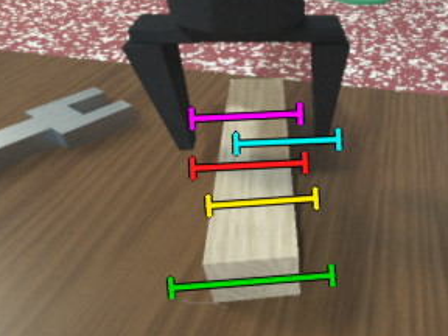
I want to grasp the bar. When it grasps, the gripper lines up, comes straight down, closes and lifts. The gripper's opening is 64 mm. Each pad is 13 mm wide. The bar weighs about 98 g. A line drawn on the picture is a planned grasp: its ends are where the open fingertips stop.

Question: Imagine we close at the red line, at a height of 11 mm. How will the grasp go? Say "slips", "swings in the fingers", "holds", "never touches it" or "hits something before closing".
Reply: holds
